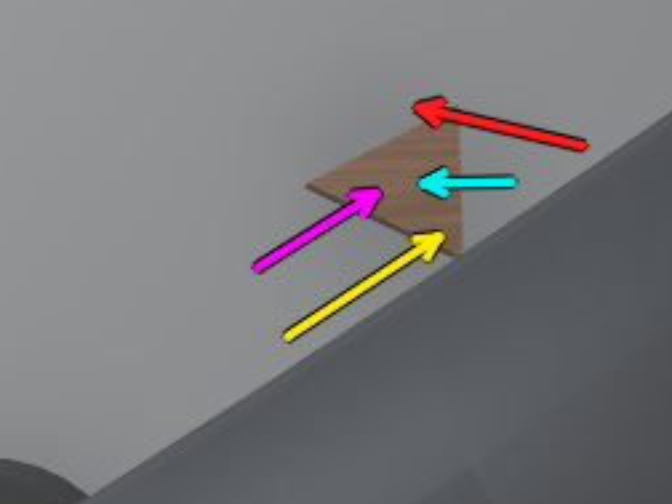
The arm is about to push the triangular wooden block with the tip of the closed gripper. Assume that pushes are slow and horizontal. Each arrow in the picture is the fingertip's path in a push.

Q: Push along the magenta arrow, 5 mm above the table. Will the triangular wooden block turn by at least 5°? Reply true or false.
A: true
